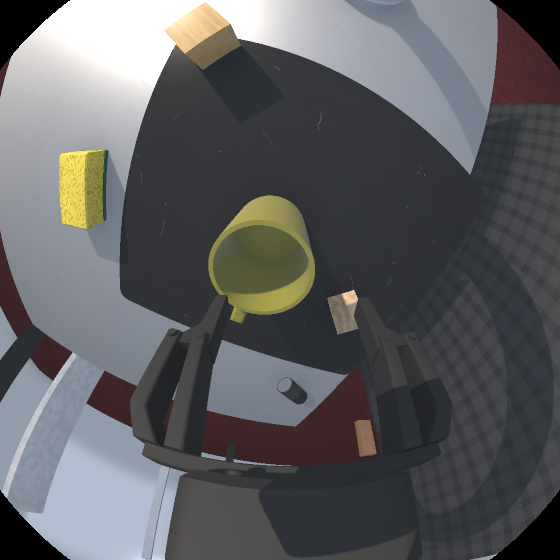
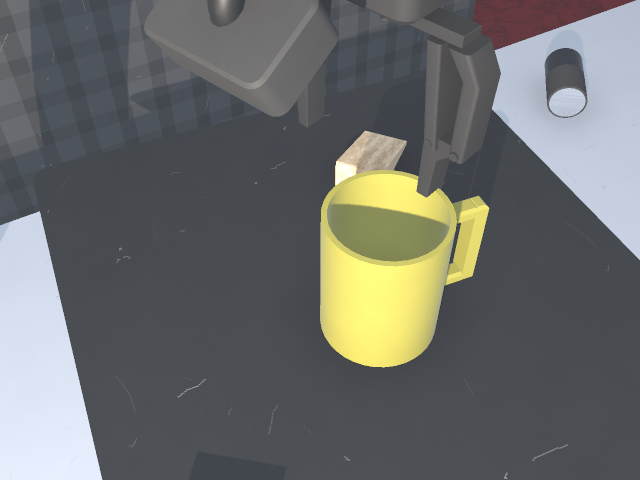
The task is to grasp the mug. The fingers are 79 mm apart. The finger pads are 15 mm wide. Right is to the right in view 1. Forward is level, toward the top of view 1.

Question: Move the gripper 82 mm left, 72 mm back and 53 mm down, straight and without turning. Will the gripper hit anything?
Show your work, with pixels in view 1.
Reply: Path of the gripper's tip: (293, 306) to (210, 327)
Height above the table: 128 mm to 75 mm
Nothing is in the way.
Answer: No

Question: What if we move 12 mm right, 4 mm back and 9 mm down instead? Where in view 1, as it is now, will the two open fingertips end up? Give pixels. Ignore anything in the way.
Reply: (250, 302) and (367, 303)

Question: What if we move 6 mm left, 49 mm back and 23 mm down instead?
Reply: (236, 333) and (330, 335)
